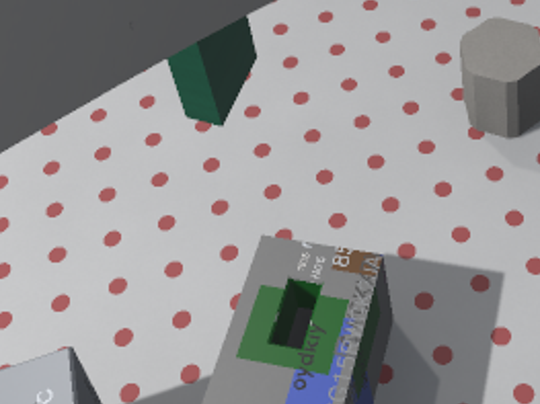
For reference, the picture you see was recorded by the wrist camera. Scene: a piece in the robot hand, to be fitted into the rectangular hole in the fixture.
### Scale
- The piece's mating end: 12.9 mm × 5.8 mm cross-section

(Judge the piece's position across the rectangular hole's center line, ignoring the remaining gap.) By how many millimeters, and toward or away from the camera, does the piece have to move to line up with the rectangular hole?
1.9 mm away from the camera.
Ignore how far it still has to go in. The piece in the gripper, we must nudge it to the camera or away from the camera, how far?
Away from the camera, 1.9 mm.
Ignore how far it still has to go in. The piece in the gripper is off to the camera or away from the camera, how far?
To the camera, 1.9 mm.
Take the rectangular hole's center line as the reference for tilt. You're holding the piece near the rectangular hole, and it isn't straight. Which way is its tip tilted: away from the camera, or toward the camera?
away
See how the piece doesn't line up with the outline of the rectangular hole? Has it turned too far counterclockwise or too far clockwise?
clockwise
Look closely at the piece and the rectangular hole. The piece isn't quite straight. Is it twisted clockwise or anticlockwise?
clockwise
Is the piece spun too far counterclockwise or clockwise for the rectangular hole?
Clockwise
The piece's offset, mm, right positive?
-1.9 mm
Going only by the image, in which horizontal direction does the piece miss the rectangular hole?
Leftward
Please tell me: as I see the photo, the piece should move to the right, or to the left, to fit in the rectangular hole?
To the right
